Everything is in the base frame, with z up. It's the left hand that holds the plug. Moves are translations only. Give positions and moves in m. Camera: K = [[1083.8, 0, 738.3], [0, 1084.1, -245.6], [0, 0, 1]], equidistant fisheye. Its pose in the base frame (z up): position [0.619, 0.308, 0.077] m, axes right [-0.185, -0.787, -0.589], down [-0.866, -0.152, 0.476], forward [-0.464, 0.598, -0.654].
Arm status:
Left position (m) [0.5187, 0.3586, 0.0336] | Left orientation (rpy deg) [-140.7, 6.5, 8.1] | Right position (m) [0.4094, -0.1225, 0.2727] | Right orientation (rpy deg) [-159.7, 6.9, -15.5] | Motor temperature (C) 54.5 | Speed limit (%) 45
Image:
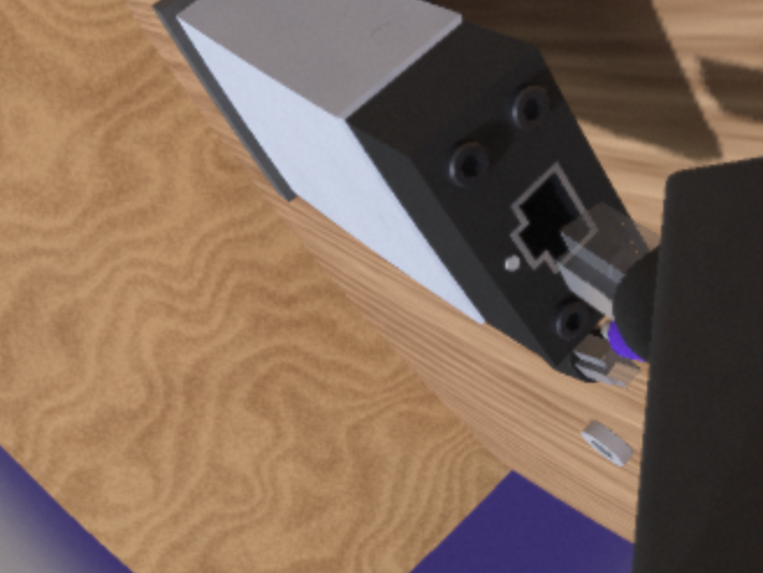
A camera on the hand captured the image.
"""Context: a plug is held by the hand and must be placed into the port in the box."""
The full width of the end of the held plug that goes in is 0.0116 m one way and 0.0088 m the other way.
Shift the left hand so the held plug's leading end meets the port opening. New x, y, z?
[0.5170, 0.3680, 0.0321]
